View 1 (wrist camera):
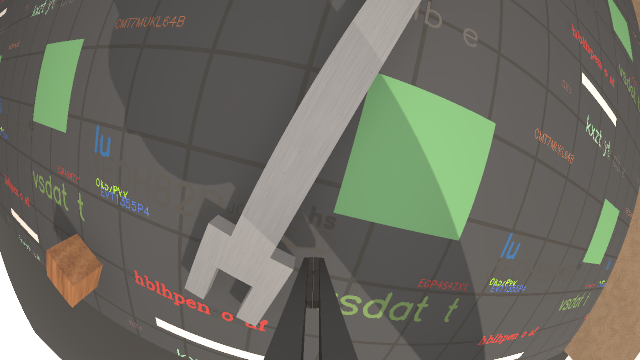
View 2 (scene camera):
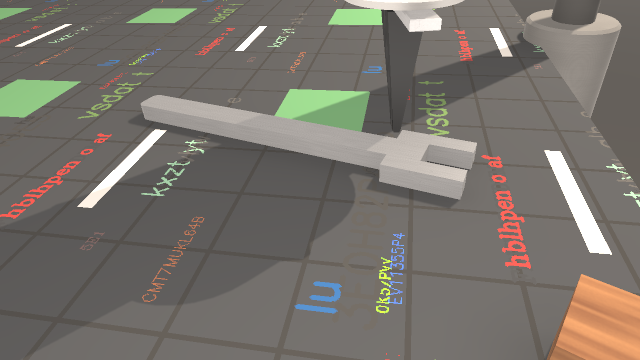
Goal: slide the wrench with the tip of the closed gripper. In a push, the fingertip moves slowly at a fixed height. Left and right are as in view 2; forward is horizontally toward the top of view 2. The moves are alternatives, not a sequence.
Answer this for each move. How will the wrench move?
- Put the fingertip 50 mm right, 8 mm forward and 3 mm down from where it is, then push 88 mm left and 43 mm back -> It slides, and turns clockwise by about 15° (seen from above).
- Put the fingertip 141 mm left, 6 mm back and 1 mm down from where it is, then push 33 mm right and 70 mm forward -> It slides, and turns clockwise by about 25° (seen from above).
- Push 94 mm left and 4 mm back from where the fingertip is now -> It slides along with almost no turn.
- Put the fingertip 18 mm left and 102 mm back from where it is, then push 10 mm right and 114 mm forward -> It slides, and turns counterclockwise by about 20° (seen from above).
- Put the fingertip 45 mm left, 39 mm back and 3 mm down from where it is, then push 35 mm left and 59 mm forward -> It slides along with almost no turn.
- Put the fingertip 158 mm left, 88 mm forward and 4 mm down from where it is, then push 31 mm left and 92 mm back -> It slides, and turns counterclockwise by about 25° (seen from above).
